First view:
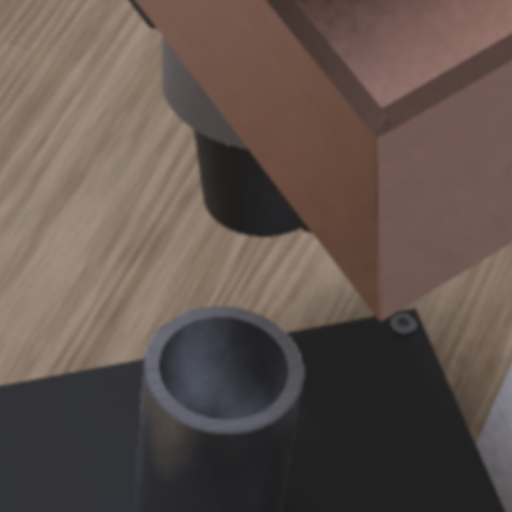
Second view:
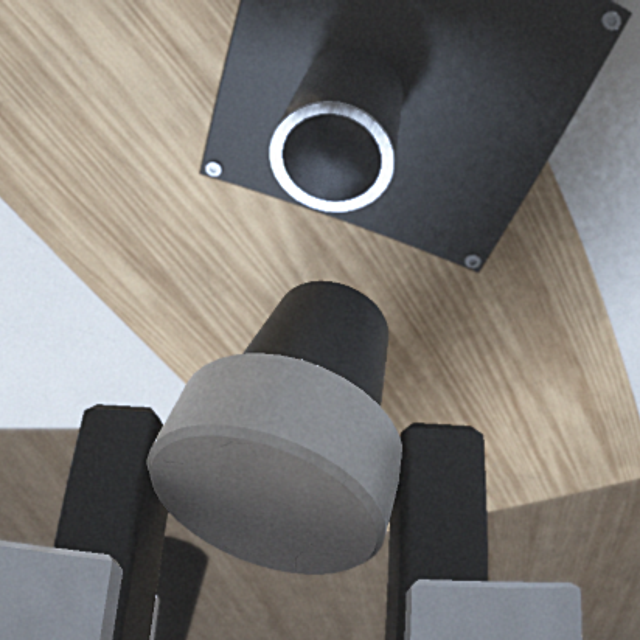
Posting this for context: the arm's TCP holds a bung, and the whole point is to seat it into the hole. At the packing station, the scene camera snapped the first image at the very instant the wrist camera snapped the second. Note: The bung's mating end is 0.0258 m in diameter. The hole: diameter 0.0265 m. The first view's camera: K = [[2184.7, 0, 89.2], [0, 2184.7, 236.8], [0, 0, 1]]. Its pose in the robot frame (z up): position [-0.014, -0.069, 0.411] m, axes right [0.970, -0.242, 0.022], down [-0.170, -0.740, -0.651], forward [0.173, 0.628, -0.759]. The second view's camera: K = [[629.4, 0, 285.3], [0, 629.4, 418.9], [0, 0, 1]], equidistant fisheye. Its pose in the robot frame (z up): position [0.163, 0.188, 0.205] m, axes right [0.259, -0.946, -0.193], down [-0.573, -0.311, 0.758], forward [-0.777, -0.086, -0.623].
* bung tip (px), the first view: (262, 196)
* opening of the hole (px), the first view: (223, 367)
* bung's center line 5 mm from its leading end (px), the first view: (263, 175)
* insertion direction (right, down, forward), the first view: [-0.02, 0.65, 0.76]
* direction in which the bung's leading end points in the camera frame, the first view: [0.03, 0.72, 0.69]
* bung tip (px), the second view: (332, 327)
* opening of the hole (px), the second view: (331, 159)
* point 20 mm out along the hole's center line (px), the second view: (319, 196)
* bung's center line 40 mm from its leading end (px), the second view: (262, 506)
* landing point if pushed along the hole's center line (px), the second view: (365, 171)
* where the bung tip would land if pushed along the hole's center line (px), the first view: (236, 402)
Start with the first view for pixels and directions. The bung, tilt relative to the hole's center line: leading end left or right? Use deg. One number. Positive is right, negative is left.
+3.4
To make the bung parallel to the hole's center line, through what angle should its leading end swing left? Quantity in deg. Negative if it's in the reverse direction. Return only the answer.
+3.4
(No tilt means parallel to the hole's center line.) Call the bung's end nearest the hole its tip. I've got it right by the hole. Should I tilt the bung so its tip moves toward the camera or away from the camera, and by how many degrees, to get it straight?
Tip away from the camera, 5.0°
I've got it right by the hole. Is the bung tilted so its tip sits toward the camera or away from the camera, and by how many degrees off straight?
Tip toward the camera, 5.0°
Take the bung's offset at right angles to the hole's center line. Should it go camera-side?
No.
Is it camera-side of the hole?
Yes.
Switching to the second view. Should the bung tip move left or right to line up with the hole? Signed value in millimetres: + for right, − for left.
-9.2
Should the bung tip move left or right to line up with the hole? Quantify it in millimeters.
left, 9.2 mm
